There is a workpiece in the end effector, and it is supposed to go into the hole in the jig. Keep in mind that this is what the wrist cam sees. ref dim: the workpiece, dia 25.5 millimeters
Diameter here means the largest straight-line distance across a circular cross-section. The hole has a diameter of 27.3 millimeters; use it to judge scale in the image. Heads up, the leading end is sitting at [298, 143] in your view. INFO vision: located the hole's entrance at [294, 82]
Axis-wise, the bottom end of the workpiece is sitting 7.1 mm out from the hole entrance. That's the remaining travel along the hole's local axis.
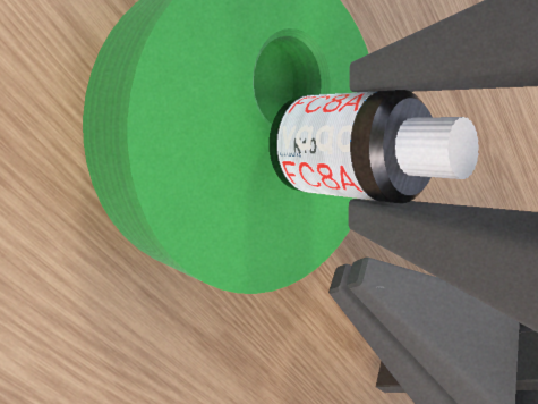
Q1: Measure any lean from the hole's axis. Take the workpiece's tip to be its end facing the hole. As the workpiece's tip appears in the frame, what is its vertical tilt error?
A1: Tip tilted down
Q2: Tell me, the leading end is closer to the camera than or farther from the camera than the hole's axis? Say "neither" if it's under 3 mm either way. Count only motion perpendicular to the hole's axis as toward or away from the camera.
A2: closer
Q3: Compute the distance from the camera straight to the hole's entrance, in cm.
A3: 14.8 cm
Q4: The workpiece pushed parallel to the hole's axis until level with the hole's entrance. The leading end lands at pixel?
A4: [281, 141]
